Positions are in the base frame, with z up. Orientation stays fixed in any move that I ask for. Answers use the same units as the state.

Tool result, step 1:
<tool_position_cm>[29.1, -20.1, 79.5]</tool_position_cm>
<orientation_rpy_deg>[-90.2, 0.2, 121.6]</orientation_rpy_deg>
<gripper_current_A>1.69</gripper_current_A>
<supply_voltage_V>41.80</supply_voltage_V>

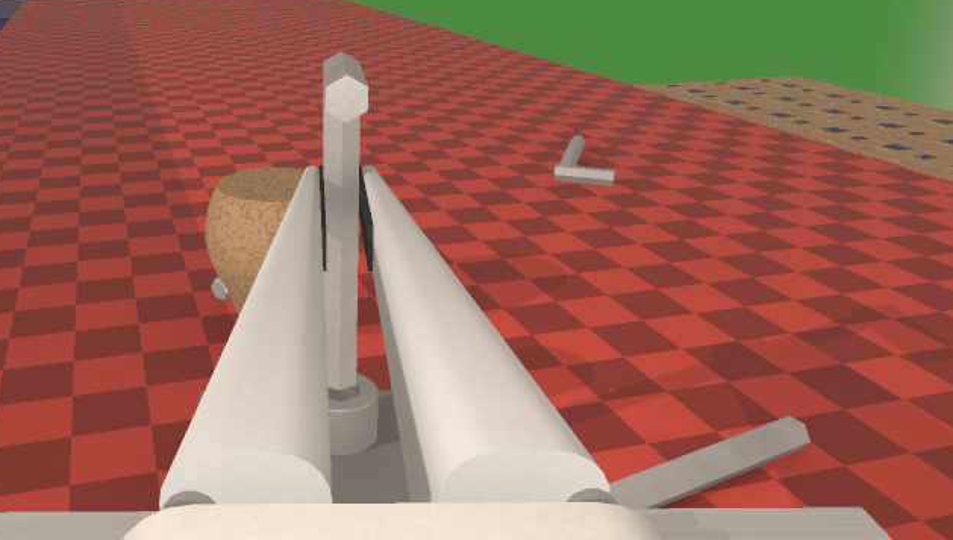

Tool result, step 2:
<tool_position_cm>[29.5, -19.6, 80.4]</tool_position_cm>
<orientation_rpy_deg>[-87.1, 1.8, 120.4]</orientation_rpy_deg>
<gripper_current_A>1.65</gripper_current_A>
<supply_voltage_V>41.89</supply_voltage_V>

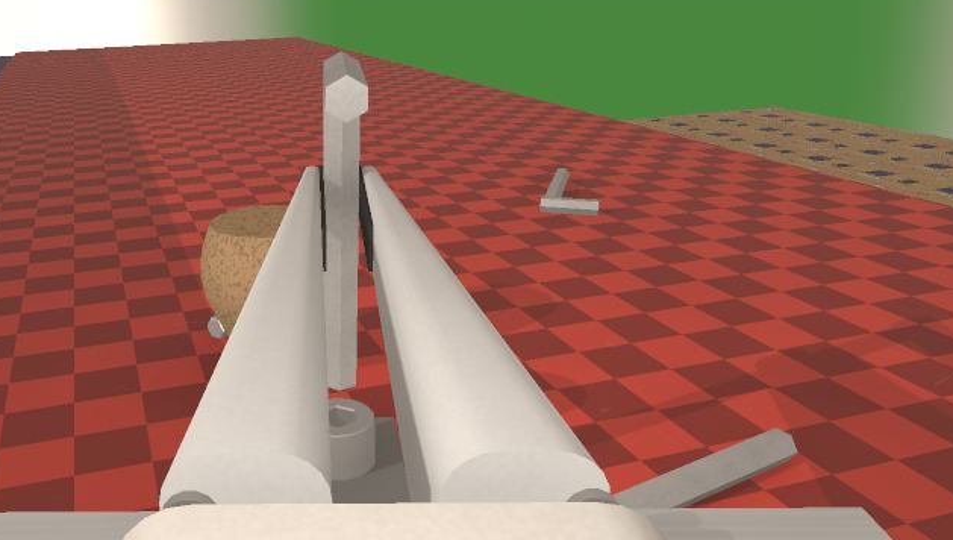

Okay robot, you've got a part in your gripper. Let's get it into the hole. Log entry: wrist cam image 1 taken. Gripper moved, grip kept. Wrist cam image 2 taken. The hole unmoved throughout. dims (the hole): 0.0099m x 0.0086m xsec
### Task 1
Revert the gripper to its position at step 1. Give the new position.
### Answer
[29.1, -20.1, 79.5]
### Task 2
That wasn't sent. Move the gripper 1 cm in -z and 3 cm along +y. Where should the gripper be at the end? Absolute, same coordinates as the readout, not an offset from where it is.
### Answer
[29.5, -16.6, 79.4]
